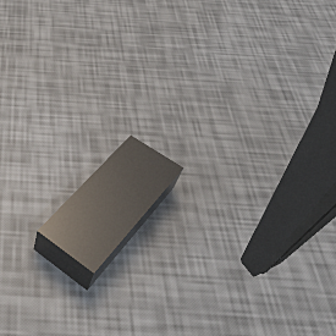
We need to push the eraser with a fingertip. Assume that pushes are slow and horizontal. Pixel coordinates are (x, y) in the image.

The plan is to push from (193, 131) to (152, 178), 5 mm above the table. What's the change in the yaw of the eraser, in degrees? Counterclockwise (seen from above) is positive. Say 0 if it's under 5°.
0
